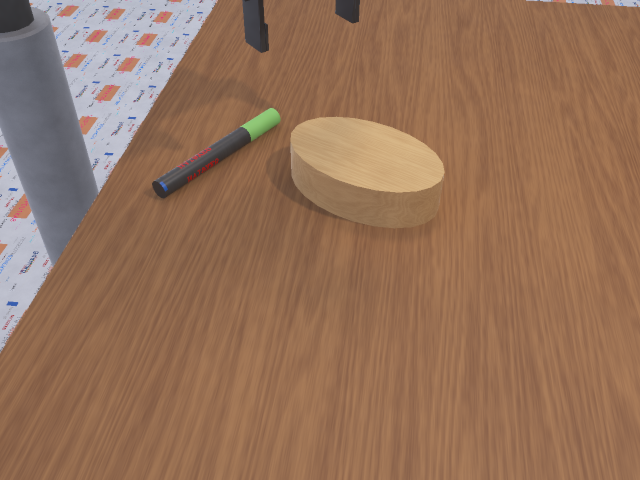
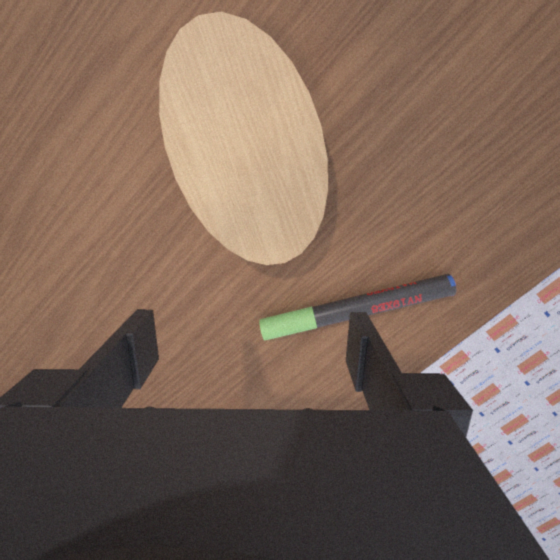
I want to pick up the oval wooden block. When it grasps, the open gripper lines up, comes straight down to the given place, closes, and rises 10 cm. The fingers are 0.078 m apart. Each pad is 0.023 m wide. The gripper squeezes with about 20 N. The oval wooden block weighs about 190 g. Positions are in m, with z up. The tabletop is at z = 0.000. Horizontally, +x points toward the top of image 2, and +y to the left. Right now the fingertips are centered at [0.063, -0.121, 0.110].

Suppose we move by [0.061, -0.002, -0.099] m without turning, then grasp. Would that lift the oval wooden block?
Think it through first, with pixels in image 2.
Open fingertips: [202, 172] and [326, 174]
Their height above the table: 0.011 m
Way in: a finger hits the oval wooden block at [190, 152].
Answer: No
